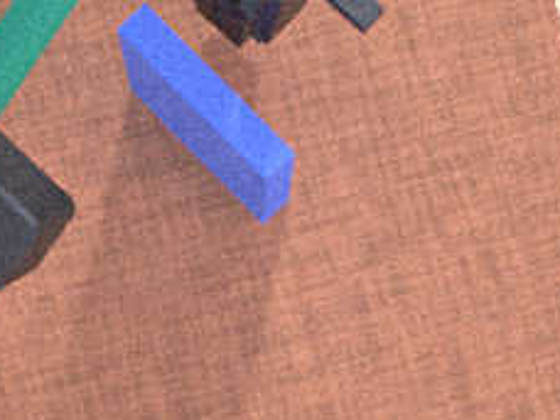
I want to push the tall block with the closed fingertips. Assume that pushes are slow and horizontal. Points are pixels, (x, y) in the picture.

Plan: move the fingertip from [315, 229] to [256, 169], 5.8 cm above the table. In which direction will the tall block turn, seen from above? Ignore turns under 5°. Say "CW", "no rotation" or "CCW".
no rotation
